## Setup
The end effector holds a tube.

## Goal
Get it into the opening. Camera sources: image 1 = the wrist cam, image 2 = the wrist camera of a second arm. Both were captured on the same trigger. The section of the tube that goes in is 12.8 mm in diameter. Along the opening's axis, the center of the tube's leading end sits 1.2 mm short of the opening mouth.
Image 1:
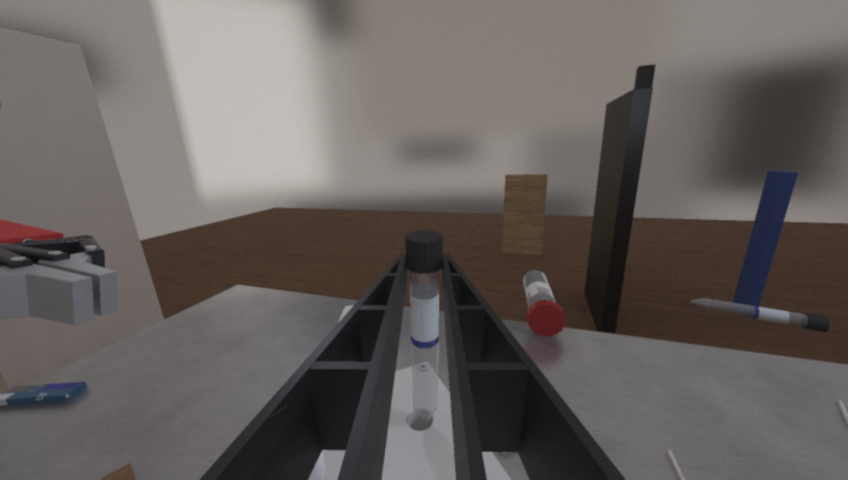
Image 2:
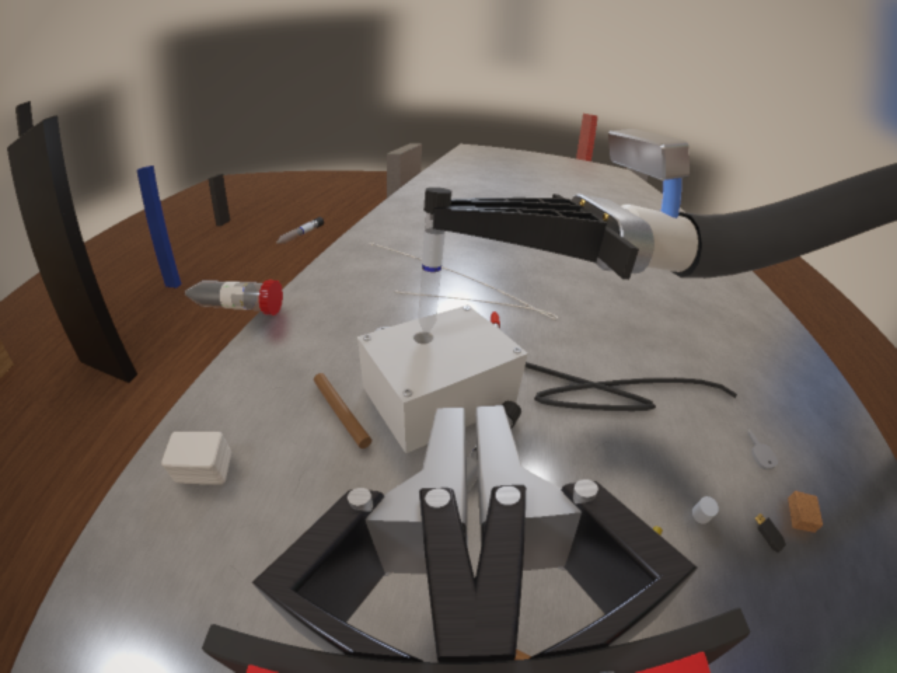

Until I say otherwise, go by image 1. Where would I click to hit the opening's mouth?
(420, 418)
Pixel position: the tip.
(425, 420)
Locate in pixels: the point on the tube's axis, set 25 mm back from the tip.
(425, 382)
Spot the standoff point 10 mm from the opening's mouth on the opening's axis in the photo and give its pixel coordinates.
(419, 403)
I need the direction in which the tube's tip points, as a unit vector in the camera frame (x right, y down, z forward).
[0.01, 0.94, 0.33]
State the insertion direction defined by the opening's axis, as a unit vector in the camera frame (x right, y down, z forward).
[0.04, 0.96, 0.28]
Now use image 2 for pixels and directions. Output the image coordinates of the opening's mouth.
(423, 337)
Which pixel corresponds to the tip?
(426, 333)
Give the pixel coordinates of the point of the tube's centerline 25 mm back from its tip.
(428, 302)
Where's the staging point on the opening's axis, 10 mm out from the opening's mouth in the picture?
(423, 325)
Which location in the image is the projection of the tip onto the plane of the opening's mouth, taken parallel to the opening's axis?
(426, 335)
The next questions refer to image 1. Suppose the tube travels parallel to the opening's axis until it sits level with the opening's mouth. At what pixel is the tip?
(425, 422)
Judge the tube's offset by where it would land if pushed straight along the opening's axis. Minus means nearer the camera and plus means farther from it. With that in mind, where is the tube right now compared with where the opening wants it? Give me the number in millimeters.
-2.4 mm
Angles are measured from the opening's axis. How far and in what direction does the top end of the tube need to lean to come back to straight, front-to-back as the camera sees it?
3° away from the camera
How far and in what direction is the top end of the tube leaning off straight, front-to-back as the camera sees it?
3° toward the camera
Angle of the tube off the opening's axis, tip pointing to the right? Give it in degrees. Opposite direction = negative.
-2
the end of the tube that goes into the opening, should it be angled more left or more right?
right
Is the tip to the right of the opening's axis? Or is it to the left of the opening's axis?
right
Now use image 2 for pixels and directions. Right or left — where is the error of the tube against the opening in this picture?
Right
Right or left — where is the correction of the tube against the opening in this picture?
Left
